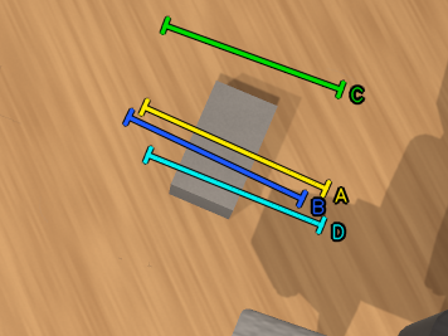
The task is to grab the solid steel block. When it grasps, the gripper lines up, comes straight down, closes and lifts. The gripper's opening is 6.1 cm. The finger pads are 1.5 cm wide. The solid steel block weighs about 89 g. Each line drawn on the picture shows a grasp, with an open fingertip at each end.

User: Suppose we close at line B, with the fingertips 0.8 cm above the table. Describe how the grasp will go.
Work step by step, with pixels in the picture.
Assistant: Open fingertips: [128, 117] and [302, 198]
Way in: clear.
The fingers overlap it by 0.7 cm from their tips.
Width at the pads: 2.0 cm
Once gripped, the pads press on it head-on.
Weight: about 89 g
Center of mass: [222, 150], 0.3 cm horizontally from the middle of where it's gripped
The pads can hold that.
Answer: It's held firmly, and lifts cleanly.
